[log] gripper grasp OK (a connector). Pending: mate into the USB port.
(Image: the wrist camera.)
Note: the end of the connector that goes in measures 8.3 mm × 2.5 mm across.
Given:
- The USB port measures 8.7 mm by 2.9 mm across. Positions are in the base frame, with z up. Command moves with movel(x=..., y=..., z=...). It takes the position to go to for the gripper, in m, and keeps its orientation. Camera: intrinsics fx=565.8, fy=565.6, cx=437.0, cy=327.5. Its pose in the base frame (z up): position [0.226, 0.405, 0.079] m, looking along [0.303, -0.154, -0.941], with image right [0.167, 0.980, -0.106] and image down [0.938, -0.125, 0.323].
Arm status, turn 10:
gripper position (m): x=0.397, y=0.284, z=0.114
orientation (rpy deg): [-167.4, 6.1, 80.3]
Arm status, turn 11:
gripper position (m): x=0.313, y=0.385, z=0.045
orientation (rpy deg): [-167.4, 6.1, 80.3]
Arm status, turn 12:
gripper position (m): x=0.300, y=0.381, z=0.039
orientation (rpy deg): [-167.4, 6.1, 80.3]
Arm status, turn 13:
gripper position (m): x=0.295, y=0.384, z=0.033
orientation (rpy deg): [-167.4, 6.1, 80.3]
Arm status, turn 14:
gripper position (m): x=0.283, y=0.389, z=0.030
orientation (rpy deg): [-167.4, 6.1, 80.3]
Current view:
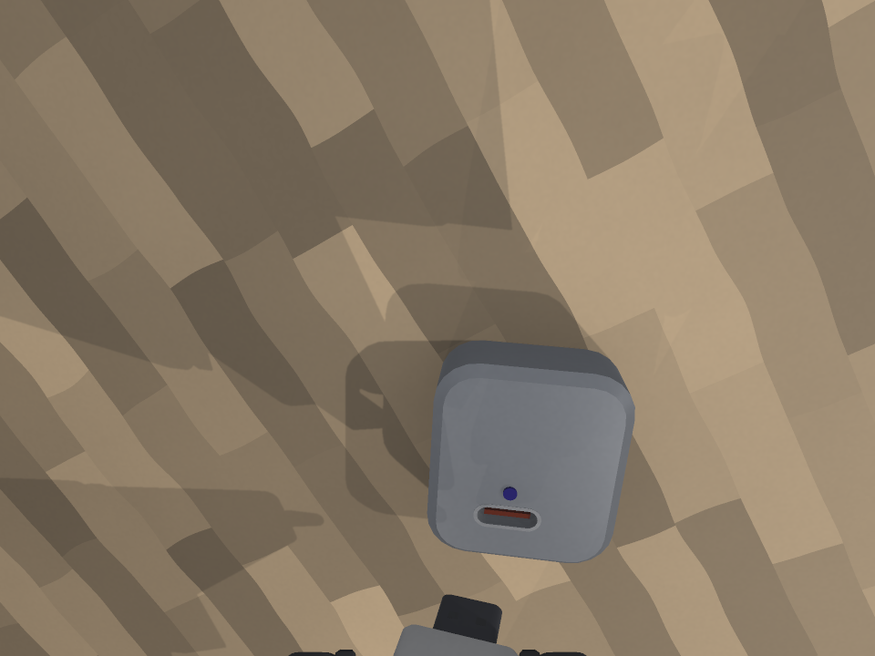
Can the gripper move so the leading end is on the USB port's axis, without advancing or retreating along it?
movel(x=0.276, y=0.395, z=0.030)
